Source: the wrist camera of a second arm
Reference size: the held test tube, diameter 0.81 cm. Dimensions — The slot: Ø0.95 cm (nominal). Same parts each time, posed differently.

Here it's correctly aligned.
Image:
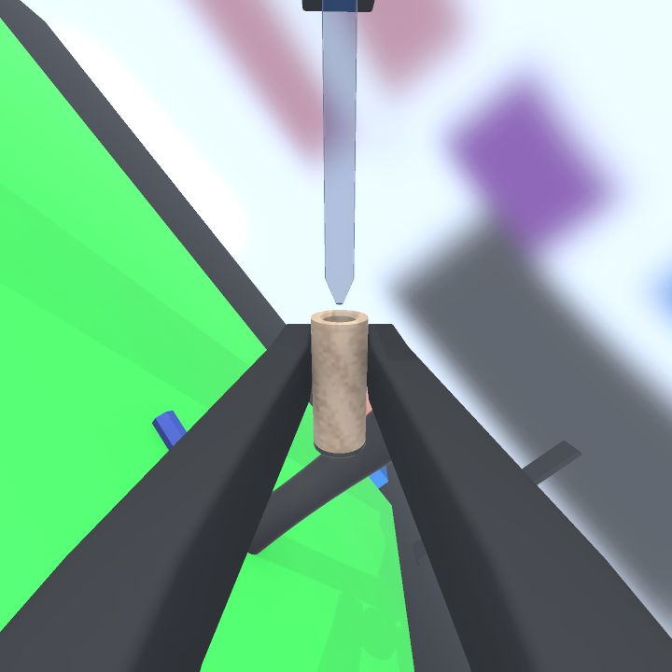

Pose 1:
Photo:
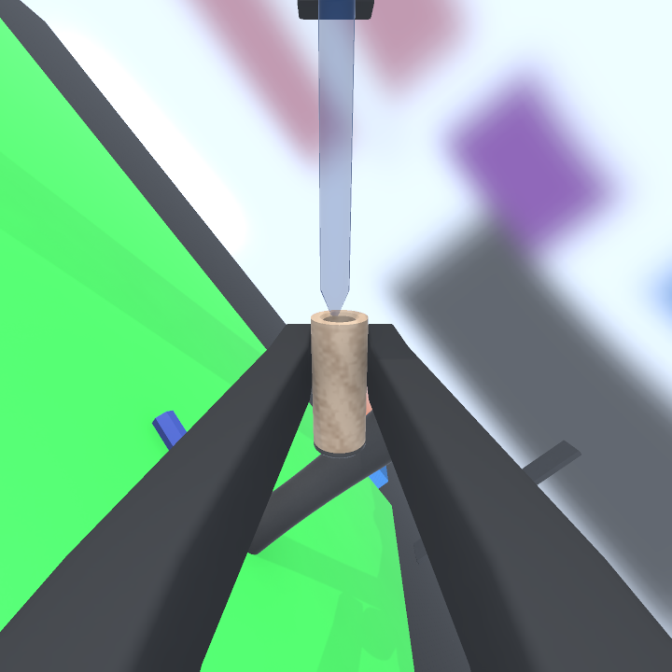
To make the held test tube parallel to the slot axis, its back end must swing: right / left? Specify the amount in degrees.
Left, 1°
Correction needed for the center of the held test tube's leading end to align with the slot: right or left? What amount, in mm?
Right, 1.4 mm
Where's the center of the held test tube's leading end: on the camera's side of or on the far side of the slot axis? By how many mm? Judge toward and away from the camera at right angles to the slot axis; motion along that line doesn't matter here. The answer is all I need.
Camera's side, 1.8 mm
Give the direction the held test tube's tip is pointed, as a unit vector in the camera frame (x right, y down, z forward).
[-0.01, 0.93, 0.36]

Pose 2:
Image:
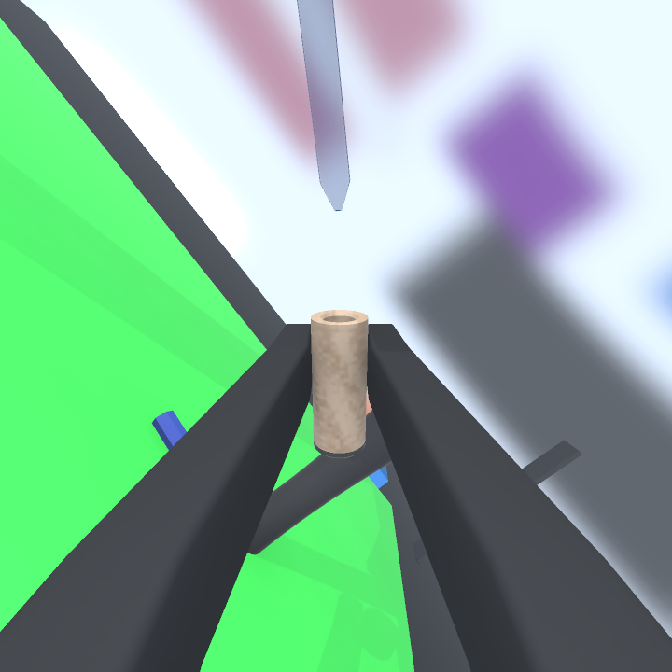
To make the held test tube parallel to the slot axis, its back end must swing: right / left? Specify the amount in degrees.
Right, 7°
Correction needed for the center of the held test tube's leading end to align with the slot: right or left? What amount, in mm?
Right, 0.3 mm
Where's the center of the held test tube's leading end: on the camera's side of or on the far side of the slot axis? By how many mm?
Far side, 4.1 mm
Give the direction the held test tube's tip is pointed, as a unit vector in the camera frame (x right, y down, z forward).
[0.11, 0.89, 0.43]

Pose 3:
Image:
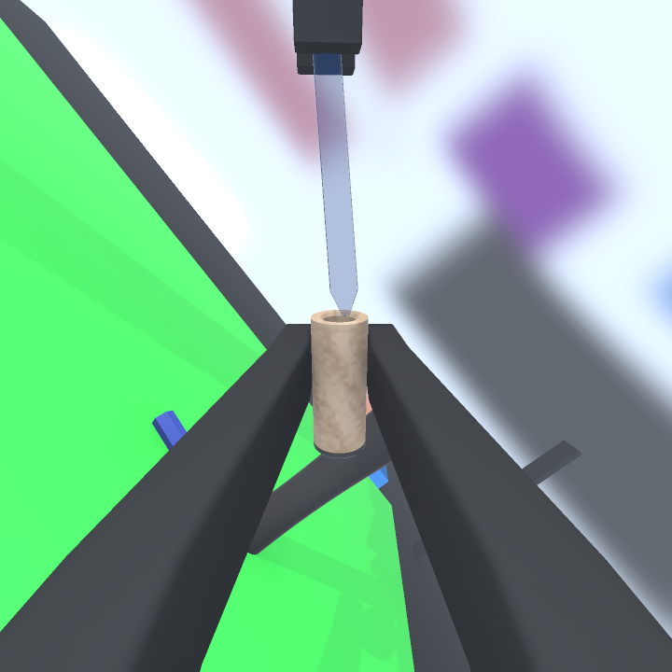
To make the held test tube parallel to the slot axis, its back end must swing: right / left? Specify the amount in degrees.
Right, 4°
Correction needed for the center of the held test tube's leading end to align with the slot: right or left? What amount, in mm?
Left, 1.8 mm
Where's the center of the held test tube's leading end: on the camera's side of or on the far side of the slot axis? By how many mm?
Camera's side, 0.3 mm
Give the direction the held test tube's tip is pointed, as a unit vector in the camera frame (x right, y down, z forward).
[0.07, 1.00, 0.01]

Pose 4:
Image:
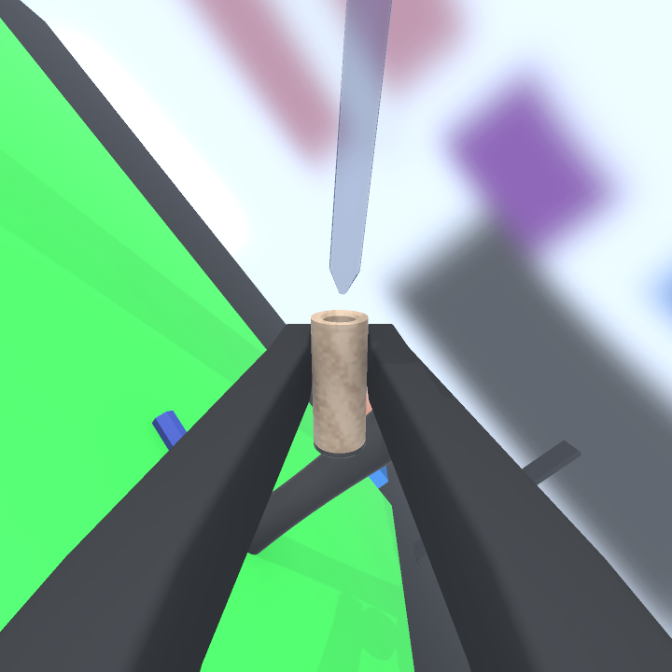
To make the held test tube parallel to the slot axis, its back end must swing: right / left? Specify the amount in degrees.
Left, 4°
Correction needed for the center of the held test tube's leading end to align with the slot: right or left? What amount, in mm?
Left, 0.8 mm
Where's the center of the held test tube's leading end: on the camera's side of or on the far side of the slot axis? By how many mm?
Camera's side, 3.7 mm
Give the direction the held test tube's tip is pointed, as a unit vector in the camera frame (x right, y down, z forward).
[-0.08, 0.78, 0.63]

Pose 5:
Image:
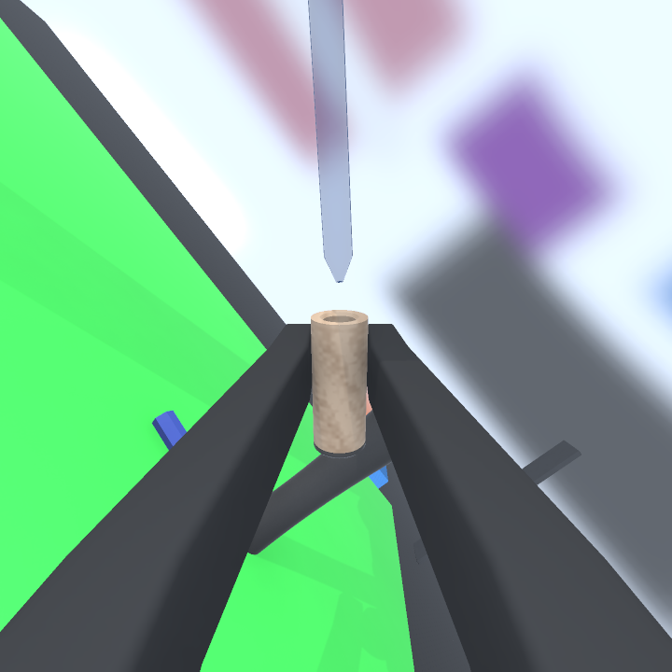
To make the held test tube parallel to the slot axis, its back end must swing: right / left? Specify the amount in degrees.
Right, 3°
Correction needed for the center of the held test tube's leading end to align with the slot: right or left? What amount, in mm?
0.0 mm
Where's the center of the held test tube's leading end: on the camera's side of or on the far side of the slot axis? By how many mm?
Far side, 2.9 mm
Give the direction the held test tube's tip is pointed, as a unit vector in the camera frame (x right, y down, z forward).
[0.05, 0.94, 0.34]

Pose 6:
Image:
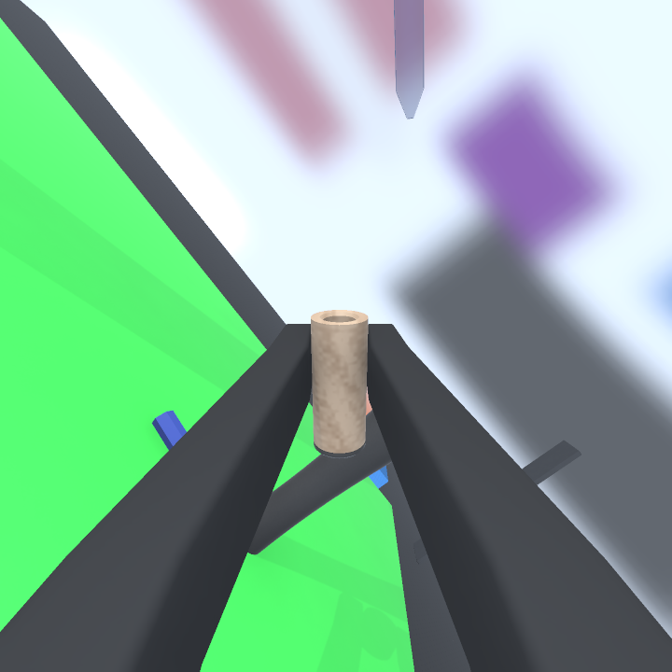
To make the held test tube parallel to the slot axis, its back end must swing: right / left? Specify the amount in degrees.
Right, 4°
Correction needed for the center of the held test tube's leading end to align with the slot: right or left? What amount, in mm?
Left, 19.1 mm
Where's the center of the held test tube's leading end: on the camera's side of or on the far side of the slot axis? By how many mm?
Far side, 24.9 mm
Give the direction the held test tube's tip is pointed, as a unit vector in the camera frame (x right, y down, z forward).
[0.08, 0.93, 0.37]

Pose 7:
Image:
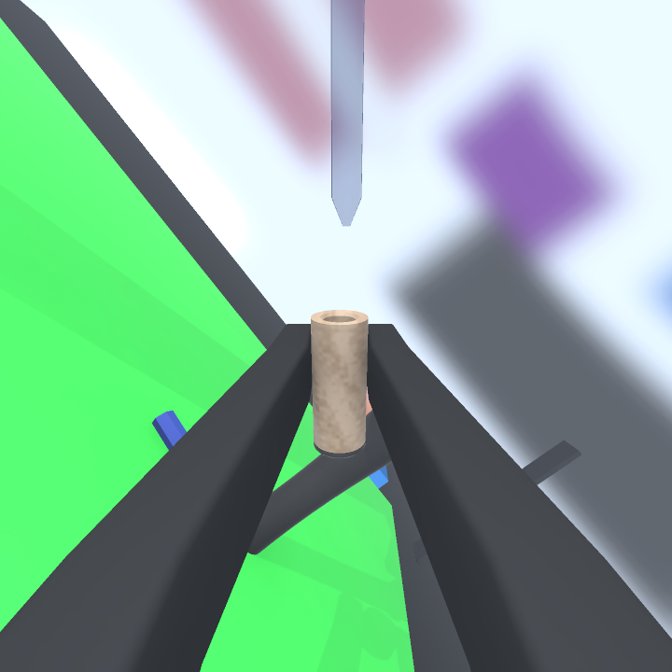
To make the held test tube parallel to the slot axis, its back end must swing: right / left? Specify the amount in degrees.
0°
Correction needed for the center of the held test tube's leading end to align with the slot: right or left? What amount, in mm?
Left, 1.8 mm
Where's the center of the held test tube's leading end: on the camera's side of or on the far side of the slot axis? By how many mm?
Far side, 2.2 mm
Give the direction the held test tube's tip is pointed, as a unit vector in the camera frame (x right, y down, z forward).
[0.00, 0.96, 0.27]
